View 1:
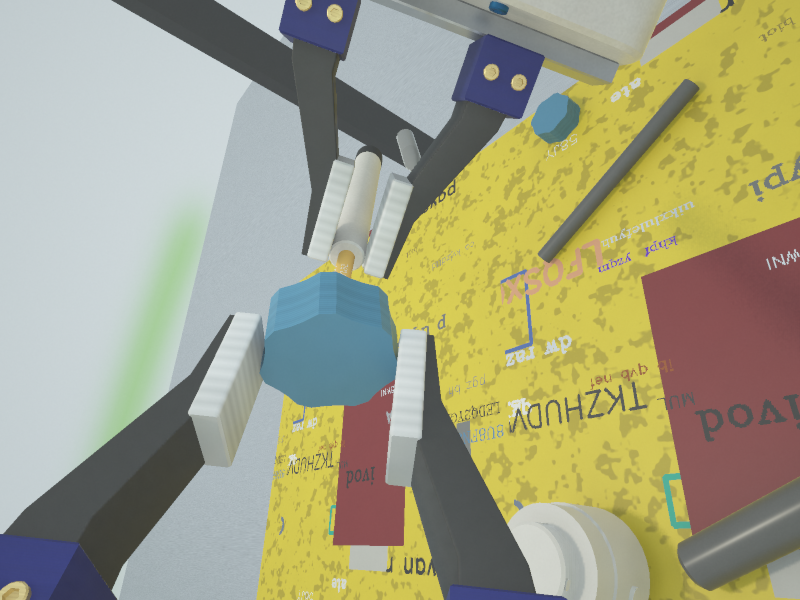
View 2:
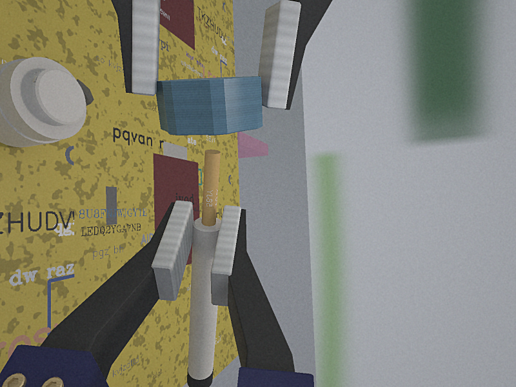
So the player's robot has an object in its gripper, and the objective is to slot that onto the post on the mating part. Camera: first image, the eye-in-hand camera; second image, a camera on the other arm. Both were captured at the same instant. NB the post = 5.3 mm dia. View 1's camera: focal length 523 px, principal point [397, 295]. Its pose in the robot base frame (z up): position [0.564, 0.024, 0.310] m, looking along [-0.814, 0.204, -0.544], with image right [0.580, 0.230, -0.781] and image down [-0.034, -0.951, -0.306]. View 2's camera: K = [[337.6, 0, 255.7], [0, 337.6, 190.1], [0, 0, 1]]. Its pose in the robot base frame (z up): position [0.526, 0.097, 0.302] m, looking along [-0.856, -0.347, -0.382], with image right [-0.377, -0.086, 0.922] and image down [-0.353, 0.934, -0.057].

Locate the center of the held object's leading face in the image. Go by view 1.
[331, 321]
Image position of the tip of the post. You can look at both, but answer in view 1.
[334, 310]
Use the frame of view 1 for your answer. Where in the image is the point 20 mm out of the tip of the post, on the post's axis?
[322, 360]
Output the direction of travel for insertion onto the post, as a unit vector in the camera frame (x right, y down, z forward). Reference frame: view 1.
[0.04, -0.59, 0.81]
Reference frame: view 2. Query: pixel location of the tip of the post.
[212, 151]
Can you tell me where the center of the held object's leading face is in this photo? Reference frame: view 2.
[213, 126]
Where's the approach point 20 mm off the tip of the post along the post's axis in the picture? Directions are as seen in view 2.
[216, 91]
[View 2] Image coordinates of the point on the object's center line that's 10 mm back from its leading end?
[210, 94]
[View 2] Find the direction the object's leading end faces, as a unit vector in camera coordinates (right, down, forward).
[0.04, 0.94, 0.34]
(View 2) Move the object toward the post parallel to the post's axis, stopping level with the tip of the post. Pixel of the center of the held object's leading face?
[211, 154]
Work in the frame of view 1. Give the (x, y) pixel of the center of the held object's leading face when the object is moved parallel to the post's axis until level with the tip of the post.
[336, 299]
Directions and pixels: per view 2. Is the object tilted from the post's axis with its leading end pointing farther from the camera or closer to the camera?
Closer
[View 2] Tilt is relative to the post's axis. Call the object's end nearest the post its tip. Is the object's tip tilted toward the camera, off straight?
Yes.
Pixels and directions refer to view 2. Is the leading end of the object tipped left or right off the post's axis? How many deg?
Right, 8°
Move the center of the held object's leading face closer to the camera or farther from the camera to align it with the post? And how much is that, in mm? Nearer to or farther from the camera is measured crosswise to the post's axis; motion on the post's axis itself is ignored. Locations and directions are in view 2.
Farther, 3.8 mm
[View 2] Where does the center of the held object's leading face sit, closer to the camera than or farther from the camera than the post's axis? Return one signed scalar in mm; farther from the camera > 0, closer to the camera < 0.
-3.8
